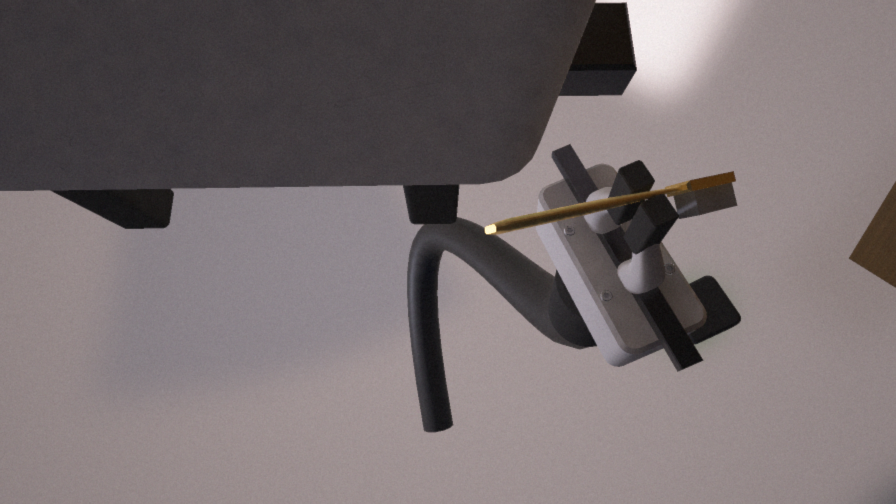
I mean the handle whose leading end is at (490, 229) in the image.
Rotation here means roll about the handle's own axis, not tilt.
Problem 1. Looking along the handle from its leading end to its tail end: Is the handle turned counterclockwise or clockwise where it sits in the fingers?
clockwise
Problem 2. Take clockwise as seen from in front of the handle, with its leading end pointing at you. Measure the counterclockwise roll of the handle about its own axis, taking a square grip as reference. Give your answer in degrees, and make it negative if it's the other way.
-24.6
